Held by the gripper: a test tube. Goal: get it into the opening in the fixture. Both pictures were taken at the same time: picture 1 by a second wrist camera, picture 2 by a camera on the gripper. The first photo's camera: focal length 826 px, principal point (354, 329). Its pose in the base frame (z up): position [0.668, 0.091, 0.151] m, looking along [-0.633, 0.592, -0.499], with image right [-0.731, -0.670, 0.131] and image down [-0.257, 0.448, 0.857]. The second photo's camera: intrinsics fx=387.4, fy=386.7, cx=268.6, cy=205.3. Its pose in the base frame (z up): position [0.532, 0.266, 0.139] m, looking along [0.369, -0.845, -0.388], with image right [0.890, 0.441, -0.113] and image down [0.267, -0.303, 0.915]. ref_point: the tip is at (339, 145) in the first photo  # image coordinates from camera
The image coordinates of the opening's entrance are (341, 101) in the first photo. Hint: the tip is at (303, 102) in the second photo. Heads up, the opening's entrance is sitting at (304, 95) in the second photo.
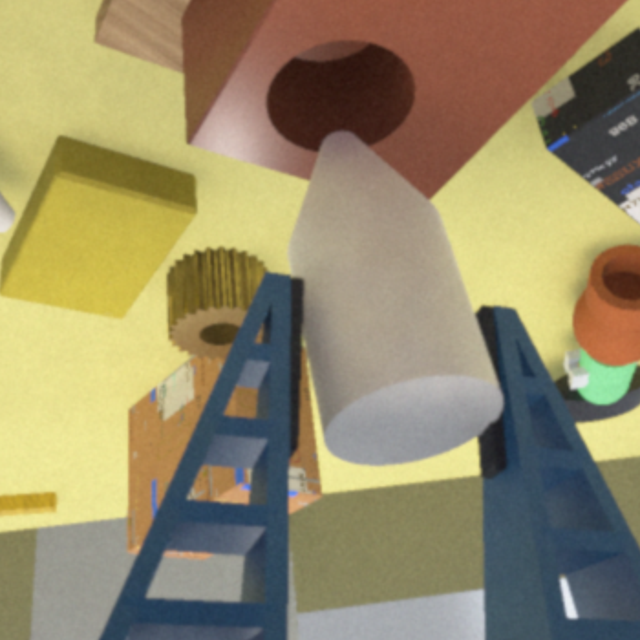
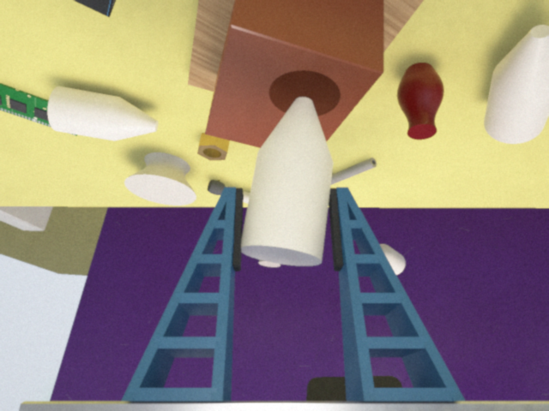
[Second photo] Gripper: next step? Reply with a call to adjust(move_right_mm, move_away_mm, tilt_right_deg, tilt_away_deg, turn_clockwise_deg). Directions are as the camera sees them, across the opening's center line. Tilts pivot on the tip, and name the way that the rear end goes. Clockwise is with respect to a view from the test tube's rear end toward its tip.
adjust(0.0, 4.3, 3, -4, 0)
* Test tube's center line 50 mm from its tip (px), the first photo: (403, 384)
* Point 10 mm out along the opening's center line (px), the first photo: (348, 142)
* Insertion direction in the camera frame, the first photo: [-0.13, -0.86, 0.50]
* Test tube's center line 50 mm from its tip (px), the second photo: (283, 236)
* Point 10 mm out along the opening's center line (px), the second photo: (302, 117)
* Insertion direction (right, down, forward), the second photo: [0.11, -0.91, 0.39]
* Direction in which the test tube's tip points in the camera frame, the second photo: [0.16, -0.94, 0.31]
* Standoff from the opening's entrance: 6 mm
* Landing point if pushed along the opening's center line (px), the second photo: (305, 88)
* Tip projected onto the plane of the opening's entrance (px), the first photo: (335, 118)
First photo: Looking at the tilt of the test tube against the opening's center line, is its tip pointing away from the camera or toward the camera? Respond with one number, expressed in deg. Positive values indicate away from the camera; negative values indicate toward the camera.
+3
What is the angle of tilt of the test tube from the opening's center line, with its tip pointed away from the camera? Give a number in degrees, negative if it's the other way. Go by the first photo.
+3
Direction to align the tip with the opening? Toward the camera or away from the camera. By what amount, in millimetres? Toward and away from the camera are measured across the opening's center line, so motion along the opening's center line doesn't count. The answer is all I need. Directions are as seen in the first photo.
Toward, 4 mm
